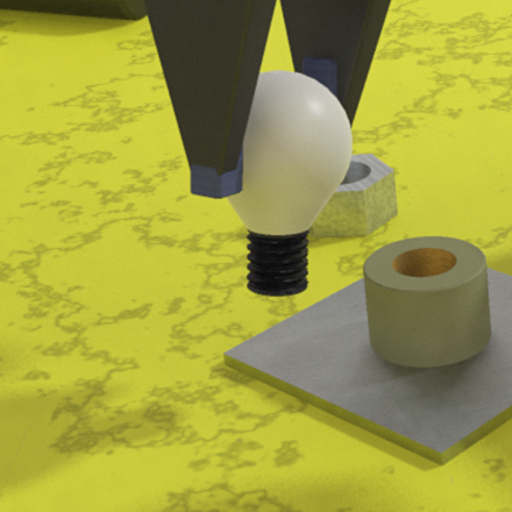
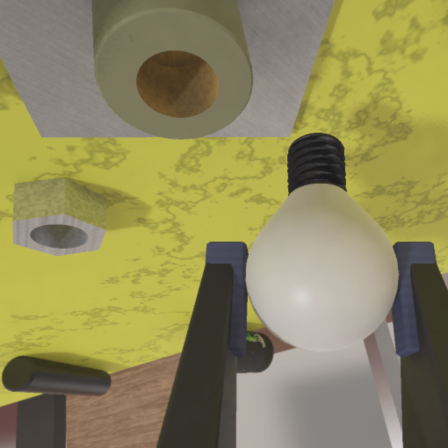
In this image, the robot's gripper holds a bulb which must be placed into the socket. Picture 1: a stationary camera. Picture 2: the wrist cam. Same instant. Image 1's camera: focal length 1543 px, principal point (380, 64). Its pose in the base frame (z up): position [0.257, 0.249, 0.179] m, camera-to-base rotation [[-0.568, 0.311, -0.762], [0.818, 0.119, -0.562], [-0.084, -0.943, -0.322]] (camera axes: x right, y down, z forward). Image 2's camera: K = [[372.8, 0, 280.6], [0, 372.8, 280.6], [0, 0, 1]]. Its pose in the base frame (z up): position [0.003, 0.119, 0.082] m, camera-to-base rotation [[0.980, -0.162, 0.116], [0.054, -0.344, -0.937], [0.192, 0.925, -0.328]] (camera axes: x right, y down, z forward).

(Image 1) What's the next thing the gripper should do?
Swing the bulb's tail end 7° left and 9° closer to the camera, pivoting on its leading end. Move the bulb 33 mm right and 10 mm farther from the camera. Then push it straight in.
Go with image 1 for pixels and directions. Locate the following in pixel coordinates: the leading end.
(277, 287)
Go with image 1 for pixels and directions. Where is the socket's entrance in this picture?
(424, 262)
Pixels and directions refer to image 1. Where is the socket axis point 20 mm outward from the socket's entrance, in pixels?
(417, 181)
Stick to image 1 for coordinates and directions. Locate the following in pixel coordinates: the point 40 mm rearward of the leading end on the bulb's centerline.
(279, 109)
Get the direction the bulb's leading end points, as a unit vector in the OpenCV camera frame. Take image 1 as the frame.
[-0.02, 0.99, 0.17]
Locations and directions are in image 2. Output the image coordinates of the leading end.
(315, 151)
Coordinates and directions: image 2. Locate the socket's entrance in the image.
(178, 87)
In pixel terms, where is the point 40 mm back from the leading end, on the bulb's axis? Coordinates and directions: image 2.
(321, 310)
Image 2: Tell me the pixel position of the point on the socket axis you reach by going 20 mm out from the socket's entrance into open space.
(190, 176)
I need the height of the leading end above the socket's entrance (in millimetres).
3 mm
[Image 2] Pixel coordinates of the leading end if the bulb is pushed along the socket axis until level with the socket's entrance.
(313, 142)
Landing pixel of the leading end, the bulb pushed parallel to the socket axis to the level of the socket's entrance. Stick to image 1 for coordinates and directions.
(278, 298)
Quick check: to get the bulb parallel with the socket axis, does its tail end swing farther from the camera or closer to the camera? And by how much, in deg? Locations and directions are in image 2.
farther, 1°
